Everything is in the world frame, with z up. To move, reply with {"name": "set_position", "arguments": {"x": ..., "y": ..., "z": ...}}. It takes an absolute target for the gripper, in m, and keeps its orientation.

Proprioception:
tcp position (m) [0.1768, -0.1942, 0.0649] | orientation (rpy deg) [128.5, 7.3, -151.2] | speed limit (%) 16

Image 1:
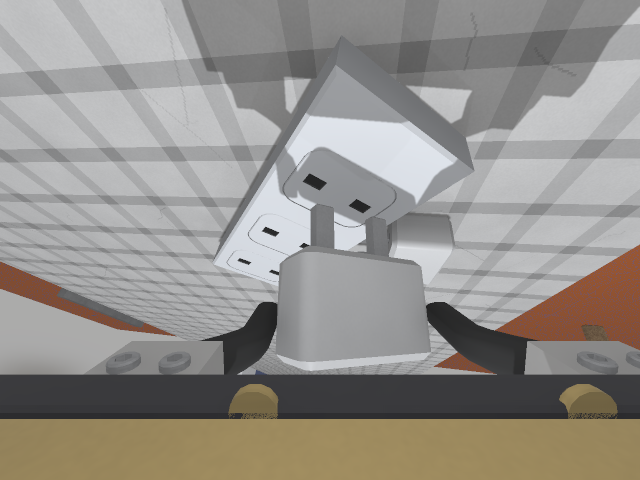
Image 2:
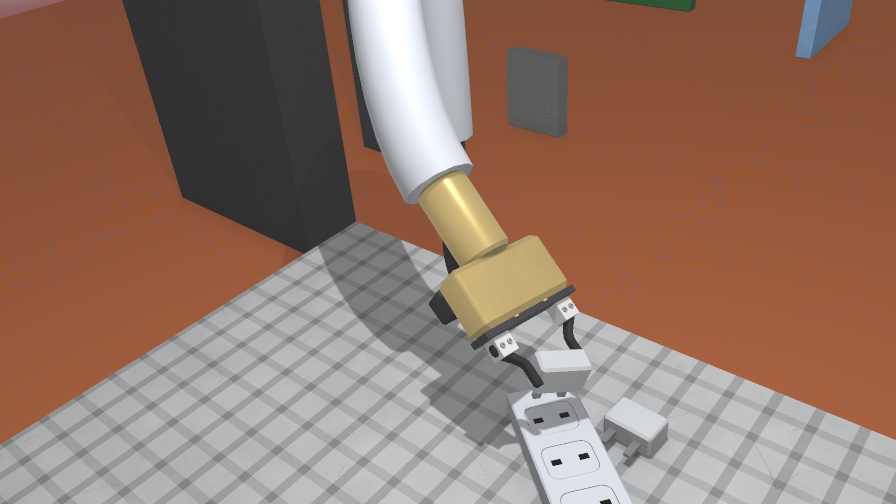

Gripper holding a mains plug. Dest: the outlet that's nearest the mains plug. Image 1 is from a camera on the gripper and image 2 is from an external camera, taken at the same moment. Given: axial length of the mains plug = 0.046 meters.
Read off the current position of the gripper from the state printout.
[0.1768, -0.1942, 0.0649]
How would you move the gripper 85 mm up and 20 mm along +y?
{"name": "set_position", "arguments": {"x": 0.1768, "y": -0.1742, "z": 0.1499}}
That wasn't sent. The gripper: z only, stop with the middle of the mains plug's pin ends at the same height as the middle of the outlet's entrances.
{"name": "set_position", "arguments": {"x": 0.1768, "y": -0.1942, "z": 0.0498}}
